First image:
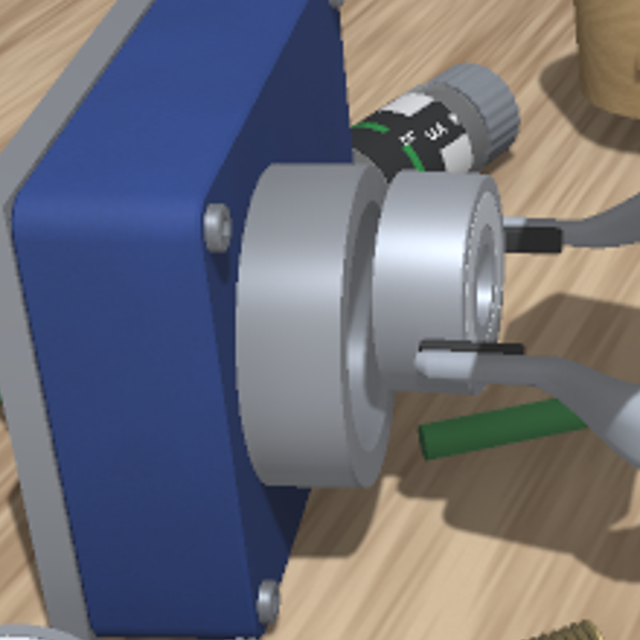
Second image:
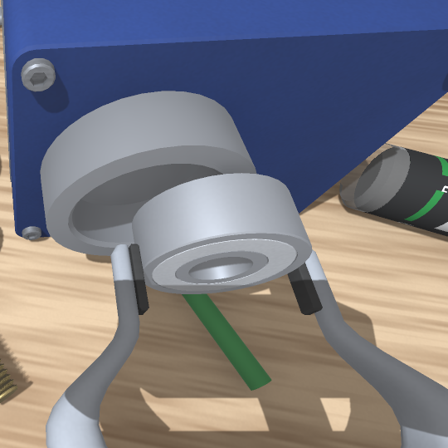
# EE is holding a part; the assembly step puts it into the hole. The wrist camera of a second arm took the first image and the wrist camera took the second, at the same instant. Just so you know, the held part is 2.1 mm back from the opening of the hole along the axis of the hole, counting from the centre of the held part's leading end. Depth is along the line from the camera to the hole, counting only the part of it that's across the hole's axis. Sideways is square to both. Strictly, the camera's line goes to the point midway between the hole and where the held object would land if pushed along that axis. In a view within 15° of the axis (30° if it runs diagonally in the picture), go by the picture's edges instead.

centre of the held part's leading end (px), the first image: (399, 280)
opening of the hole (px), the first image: (371, 326)
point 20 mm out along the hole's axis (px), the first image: (503, 328)
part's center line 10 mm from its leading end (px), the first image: (462, 283)
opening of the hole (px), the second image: (146, 213)
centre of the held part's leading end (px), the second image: (205, 216)
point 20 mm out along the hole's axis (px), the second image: (167, 291)
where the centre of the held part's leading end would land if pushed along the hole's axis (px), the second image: (203, 209)
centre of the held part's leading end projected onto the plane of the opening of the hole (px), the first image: (386, 280)
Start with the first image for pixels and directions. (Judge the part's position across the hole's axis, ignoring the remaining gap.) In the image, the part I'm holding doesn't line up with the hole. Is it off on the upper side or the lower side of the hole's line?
upper
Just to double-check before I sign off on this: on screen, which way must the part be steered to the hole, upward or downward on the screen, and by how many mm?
Downward, 7 mm
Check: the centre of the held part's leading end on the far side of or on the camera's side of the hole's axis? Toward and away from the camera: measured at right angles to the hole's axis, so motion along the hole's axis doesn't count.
far side
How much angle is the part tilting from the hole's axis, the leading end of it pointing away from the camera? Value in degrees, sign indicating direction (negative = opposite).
4
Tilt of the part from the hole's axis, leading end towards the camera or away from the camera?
away
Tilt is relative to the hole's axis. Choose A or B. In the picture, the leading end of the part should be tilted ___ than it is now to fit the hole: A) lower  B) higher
A
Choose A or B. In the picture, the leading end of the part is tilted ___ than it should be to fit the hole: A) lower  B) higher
B
